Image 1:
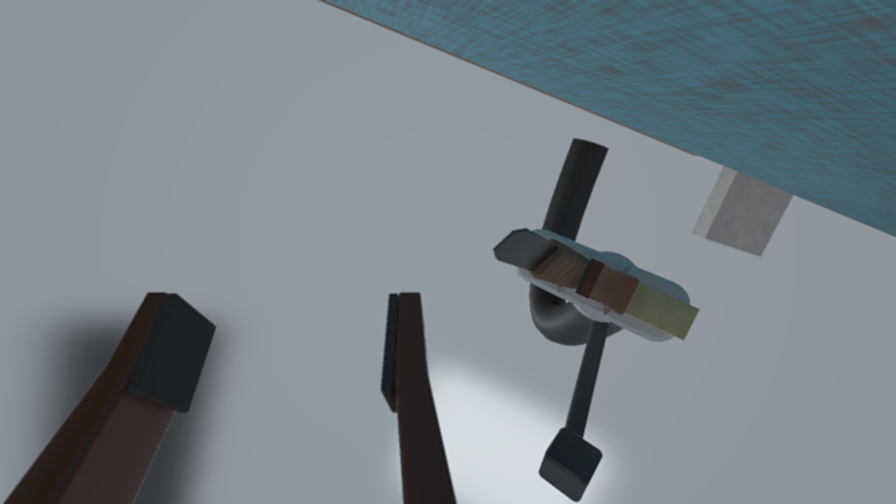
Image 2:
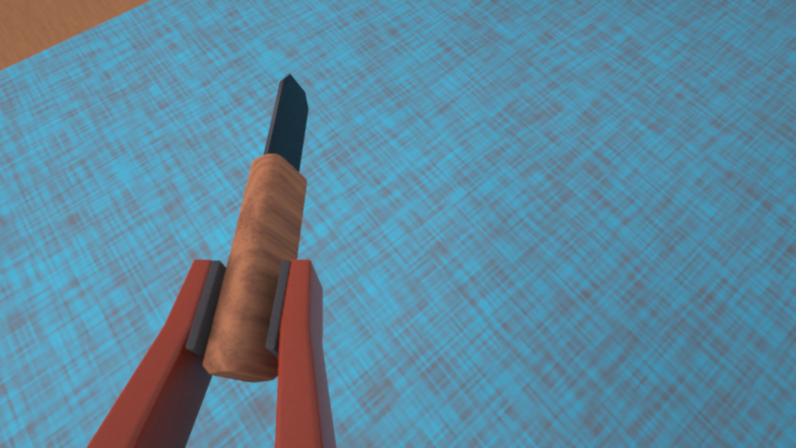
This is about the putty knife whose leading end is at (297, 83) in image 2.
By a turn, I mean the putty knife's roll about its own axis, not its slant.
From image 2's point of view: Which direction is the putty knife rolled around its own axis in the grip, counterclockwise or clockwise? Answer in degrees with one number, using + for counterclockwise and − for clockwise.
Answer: +25

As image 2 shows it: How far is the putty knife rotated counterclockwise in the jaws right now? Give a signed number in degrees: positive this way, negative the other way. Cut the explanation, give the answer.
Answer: +25

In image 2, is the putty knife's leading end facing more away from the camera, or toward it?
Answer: Away

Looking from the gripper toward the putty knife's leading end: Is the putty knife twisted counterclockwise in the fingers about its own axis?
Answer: Yes
